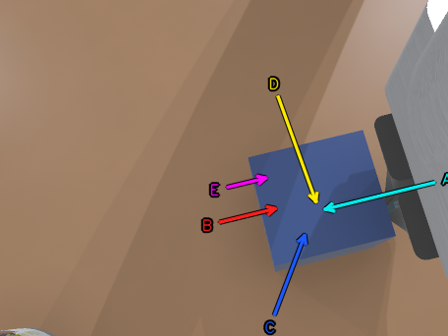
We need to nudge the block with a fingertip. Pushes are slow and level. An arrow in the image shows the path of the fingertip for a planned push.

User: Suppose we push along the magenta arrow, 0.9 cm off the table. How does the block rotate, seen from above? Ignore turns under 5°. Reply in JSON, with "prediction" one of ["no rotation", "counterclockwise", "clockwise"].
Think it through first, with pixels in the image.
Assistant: The push goes from (227, 187) to (265, 178).
In the image, it goes mostly right.
The center of mass is at (315, 206). Projected to the push's height, it's at (312, 212).
The push's line passes above the center of mass.
Pushing right, above the center of mass, turns it clockwise.
Answer: {"prediction": "clockwise"}
